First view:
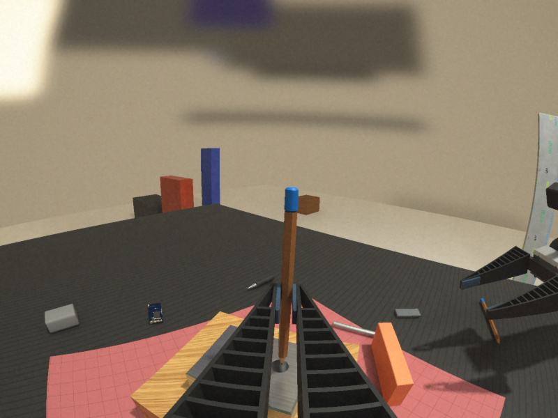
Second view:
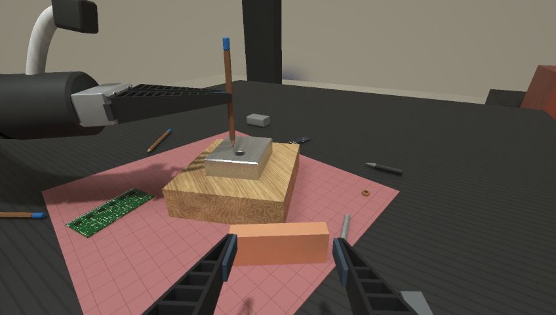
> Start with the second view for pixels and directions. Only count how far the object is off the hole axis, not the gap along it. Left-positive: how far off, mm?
8 mm
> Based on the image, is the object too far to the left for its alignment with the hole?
Yes
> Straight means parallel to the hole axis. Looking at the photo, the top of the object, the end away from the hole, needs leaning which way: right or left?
left
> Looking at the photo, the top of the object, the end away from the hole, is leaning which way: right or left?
right
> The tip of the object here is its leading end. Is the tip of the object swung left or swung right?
It's swung left.
